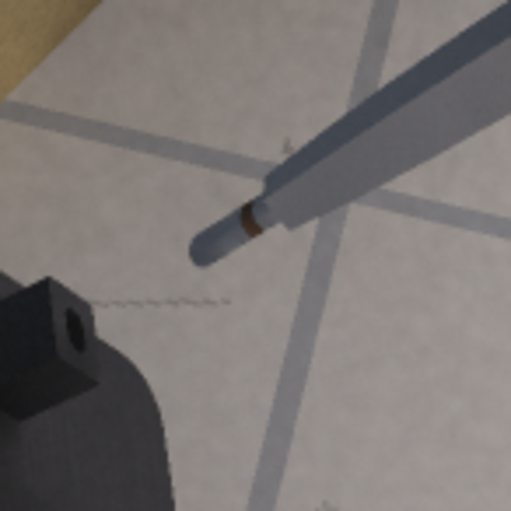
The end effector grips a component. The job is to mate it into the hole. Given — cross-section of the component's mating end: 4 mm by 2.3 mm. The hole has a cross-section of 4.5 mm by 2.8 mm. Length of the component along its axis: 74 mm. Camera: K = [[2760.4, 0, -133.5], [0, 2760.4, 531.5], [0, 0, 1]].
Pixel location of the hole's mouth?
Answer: (75, 330)
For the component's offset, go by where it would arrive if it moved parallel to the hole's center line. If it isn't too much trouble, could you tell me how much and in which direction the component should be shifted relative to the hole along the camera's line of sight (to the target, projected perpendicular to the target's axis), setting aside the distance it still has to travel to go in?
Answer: 4 mm toward the camera
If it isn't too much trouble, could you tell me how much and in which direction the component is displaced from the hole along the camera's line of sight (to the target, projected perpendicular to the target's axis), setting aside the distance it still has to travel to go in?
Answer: 4 mm away from the camera
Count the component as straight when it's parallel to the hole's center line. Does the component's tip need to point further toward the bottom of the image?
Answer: No
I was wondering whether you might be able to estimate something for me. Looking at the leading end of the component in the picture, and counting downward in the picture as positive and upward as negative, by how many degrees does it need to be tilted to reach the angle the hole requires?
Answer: -6°
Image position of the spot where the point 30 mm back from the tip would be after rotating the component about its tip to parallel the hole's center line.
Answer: (499, 108)
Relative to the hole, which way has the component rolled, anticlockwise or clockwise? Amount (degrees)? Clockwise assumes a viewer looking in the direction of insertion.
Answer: Unclear from this view: somewhere between 43° clockwise and 6° clockwise. A closer look or another angle would help.
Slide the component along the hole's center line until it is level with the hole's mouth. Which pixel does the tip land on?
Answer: (86, 307)
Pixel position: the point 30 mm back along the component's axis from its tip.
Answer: (481, 75)
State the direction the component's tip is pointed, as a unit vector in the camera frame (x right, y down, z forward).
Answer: [-0.73, 0.45, 0.52]
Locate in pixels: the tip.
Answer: (196, 254)
